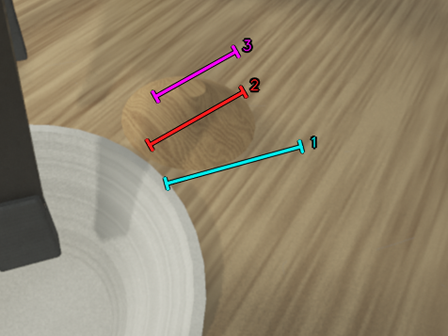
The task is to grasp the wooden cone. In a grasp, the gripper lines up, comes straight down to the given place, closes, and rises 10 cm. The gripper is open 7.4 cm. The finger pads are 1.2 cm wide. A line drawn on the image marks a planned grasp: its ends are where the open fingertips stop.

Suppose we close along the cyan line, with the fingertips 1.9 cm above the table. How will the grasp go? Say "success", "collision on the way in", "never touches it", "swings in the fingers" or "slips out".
never touches it
